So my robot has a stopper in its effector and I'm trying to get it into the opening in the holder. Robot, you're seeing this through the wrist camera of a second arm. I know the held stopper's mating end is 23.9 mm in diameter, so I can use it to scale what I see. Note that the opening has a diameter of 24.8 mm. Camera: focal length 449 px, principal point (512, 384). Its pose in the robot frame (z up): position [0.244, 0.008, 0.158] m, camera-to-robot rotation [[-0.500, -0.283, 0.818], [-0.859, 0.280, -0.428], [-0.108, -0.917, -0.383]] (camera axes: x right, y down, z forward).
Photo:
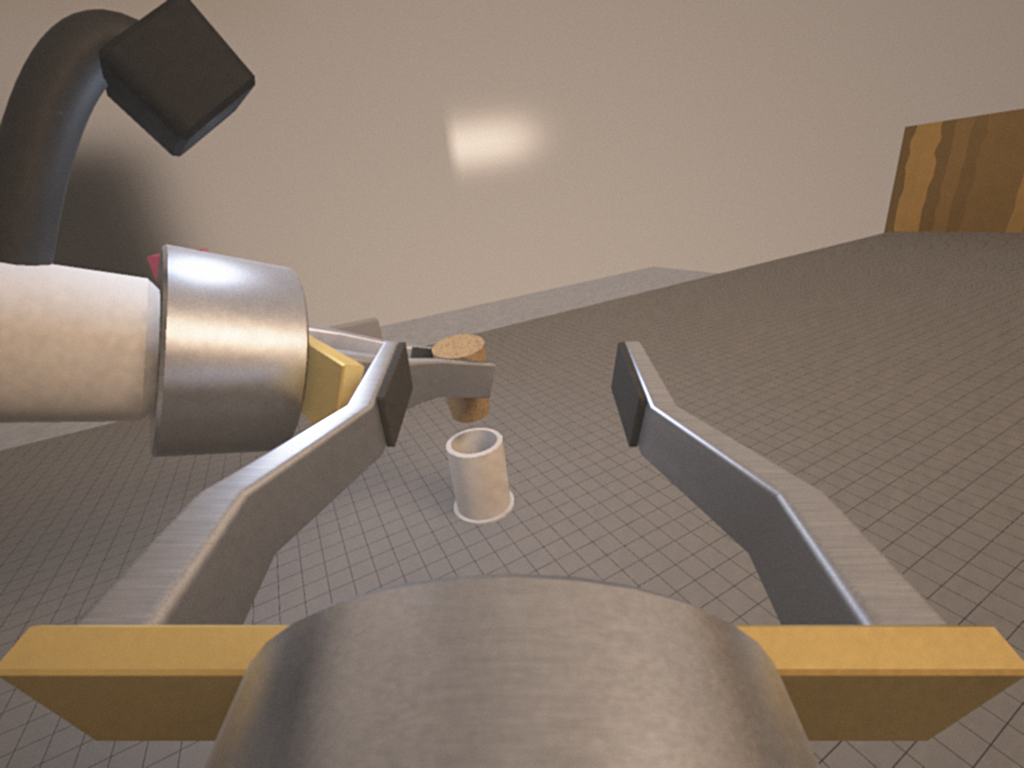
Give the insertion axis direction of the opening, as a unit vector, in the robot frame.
[0.00, 0.00, -1.00]
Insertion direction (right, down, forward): [0.11, 0.92, 0.38]
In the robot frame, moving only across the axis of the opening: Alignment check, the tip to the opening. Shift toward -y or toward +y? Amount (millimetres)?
2.0 mm +y
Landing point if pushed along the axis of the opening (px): (474, 437)
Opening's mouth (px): (474, 441)
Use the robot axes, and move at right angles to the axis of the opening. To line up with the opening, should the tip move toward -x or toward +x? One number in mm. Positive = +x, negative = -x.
-3.4
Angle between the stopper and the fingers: 63 degrees
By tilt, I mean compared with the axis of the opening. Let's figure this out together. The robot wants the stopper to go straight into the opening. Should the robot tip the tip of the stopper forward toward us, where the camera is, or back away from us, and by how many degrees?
Forward toward us, 8 degrees.
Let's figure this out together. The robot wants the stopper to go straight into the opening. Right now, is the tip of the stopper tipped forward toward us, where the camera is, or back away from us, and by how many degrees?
Back away from us, 8 degrees.
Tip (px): (470, 411)
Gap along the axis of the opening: 15.8 mm
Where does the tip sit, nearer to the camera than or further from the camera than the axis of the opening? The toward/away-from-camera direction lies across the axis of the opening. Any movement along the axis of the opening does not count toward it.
Further
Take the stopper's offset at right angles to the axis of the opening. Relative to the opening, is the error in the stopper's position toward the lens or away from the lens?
Away from the lens
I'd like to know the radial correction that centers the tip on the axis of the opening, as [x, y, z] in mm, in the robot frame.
[-3.4, 2.0, 0.0]
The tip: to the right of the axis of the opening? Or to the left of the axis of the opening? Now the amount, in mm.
0.6 mm right
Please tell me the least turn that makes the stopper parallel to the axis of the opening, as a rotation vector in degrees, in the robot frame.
[4, 7, 0]
